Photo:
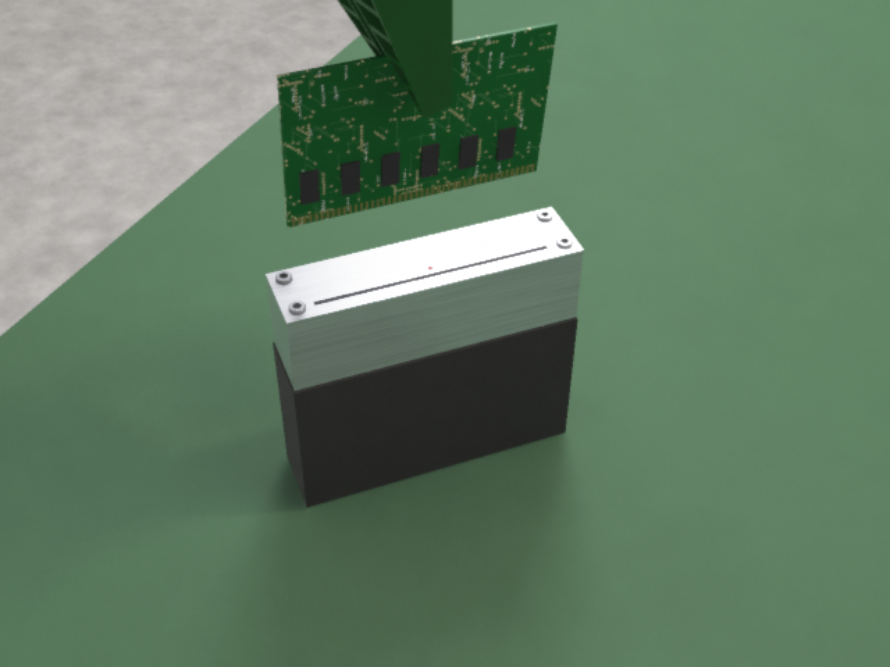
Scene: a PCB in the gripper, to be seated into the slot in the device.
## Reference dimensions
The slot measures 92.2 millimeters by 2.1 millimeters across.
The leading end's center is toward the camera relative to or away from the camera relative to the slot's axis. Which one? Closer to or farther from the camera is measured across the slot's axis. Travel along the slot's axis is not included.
toward
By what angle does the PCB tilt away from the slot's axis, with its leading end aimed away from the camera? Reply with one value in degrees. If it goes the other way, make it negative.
6
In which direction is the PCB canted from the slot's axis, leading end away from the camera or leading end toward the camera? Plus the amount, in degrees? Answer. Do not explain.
away, 6°
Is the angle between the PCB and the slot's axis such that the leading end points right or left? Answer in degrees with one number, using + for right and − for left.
-3
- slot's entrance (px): [433, 274]
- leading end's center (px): [415, 197]
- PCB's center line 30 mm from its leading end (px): [418, 129]
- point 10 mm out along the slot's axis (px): [433, 253]
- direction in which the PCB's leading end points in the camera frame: [-0.05, 0.66, 0.75]
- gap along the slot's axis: 3.81 cm
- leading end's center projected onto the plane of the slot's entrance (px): [416, 281]
